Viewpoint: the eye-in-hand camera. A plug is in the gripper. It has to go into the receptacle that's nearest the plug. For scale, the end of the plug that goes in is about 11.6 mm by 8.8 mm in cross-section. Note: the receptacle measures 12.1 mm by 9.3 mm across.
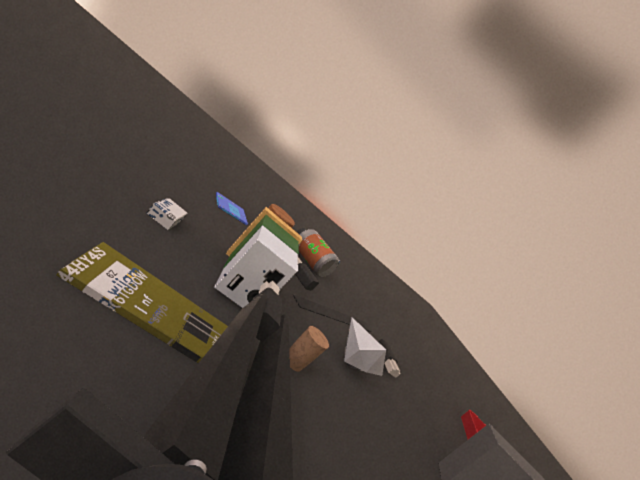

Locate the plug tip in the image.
(269, 289)

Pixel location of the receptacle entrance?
(273, 278)

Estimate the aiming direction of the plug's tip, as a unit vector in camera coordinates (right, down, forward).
[-0.07, -0.32, 0.95]

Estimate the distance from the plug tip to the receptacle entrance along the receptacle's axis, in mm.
9.9 mm

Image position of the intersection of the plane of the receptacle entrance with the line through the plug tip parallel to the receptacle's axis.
(270, 282)

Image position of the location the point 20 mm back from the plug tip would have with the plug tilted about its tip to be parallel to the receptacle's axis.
(266, 304)

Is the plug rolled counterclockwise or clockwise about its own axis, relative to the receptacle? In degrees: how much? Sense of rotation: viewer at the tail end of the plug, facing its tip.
Clockwise, 9 degrees

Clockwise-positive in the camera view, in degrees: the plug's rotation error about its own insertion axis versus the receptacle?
9°

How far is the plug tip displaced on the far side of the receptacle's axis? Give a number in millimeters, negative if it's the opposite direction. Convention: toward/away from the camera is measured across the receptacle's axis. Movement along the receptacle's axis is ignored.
+3.3

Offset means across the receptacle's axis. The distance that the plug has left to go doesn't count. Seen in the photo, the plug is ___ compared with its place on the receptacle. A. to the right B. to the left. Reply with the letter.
B
